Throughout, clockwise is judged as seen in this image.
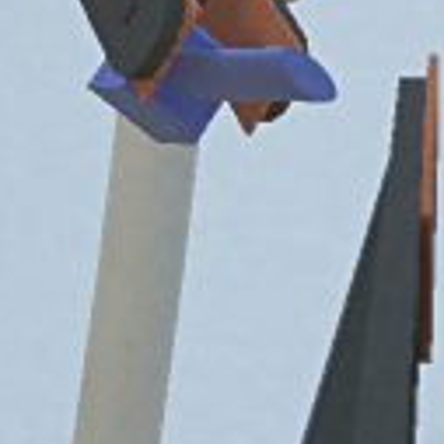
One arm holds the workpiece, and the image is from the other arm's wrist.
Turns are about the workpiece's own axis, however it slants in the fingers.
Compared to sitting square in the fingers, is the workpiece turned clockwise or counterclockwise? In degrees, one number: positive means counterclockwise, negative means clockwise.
-20
